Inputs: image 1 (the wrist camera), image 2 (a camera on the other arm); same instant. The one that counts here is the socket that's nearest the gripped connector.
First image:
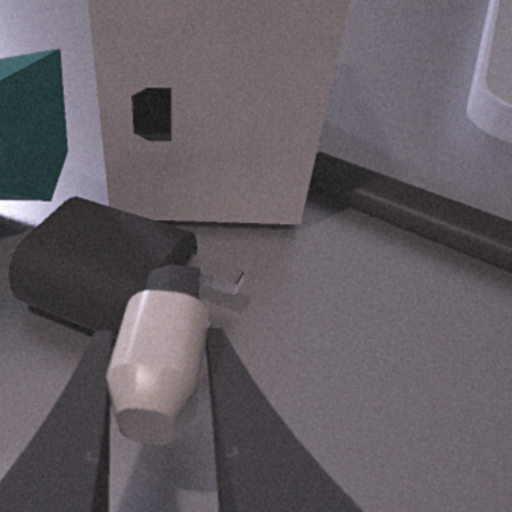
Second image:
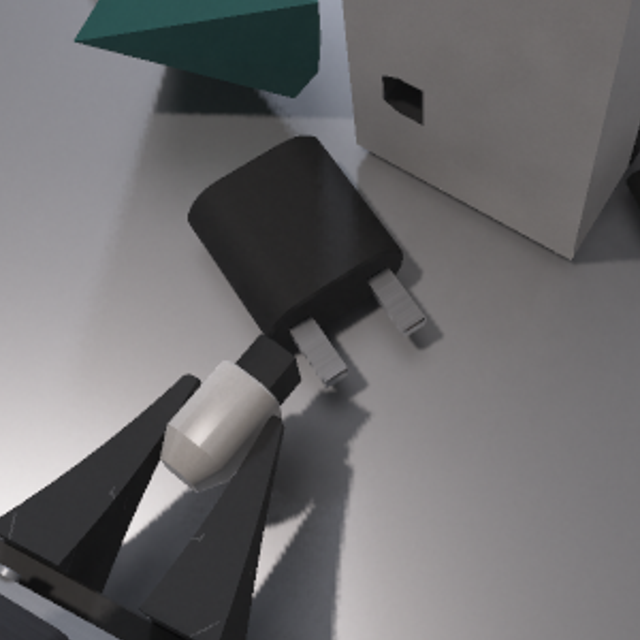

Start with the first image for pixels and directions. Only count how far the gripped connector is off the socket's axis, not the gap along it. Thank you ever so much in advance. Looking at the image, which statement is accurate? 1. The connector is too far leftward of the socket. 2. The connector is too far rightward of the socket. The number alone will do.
2
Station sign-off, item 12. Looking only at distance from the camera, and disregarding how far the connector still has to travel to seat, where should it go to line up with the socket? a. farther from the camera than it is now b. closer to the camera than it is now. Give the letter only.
b
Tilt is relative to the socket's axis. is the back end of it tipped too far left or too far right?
left
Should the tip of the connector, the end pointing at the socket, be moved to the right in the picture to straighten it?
No
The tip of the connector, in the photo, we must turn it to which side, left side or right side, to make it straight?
left
